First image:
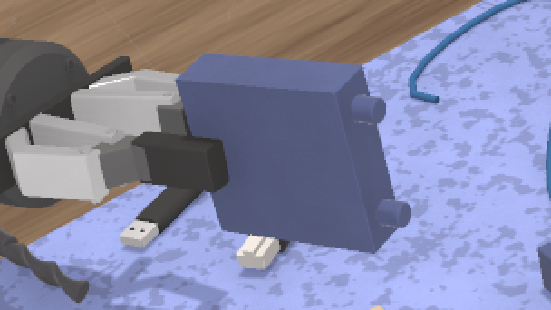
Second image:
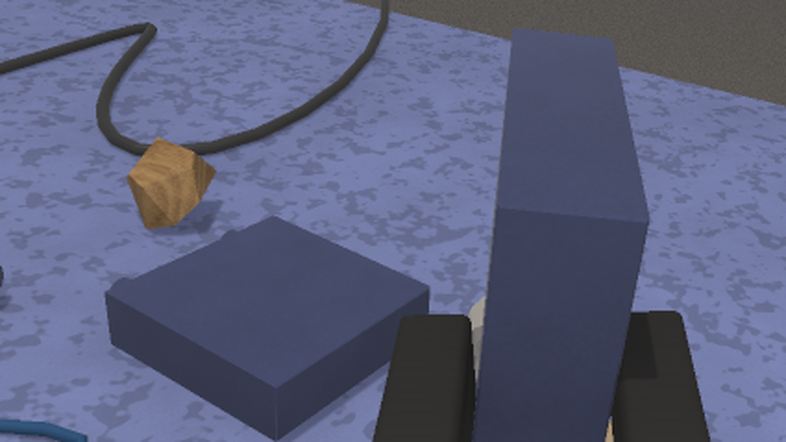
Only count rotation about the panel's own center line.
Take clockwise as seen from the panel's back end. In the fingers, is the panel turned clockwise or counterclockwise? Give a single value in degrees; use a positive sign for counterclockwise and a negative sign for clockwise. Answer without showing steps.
-8
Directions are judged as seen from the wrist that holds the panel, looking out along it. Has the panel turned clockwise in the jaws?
yes
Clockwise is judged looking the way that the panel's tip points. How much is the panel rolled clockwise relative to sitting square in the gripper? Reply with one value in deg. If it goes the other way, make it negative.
8
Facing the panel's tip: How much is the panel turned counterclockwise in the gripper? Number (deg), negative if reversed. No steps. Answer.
8
